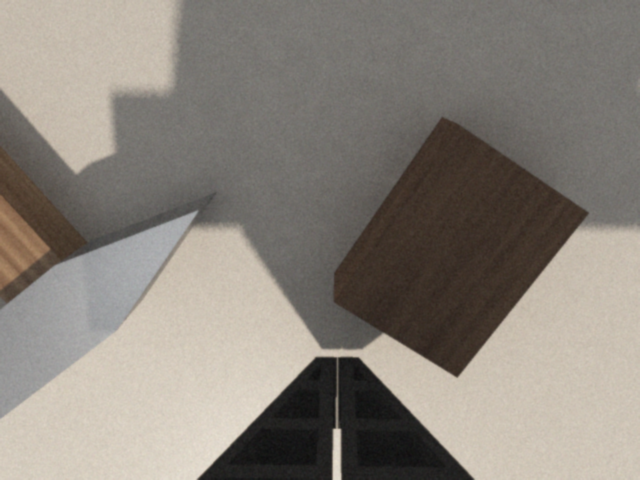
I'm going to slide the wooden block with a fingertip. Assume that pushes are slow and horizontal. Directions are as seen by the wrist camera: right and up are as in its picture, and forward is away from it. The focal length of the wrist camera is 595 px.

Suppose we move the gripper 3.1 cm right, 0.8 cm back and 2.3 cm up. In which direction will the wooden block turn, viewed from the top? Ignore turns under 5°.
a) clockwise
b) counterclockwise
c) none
b
